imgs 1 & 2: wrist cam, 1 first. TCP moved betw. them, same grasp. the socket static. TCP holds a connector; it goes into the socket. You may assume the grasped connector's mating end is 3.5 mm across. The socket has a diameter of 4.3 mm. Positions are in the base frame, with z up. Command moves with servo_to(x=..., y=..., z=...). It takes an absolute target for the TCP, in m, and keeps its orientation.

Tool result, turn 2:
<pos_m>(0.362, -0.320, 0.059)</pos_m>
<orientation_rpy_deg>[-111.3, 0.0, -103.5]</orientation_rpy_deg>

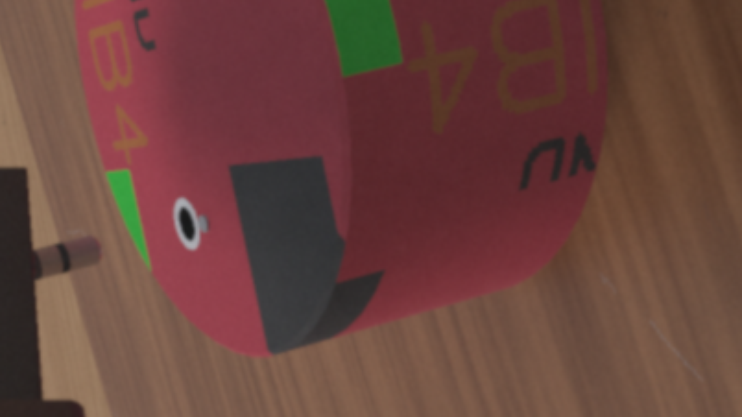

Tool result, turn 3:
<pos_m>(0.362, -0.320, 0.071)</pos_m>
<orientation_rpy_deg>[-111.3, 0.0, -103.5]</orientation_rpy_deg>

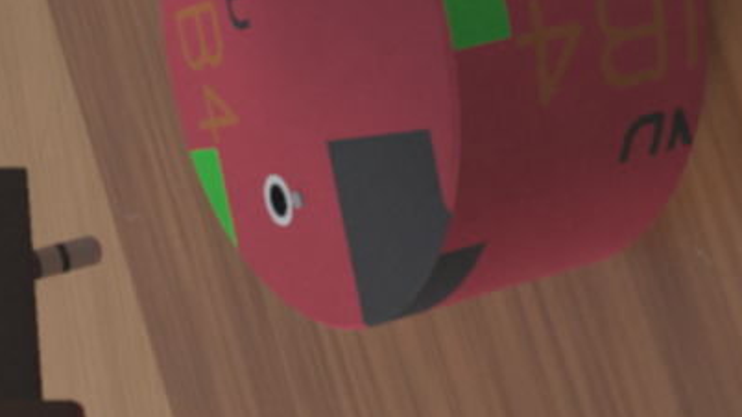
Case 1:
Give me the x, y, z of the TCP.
(0.362, -0.320, 0.071)
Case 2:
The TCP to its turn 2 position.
servo_to(x=0.362, y=-0.320, z=0.059)
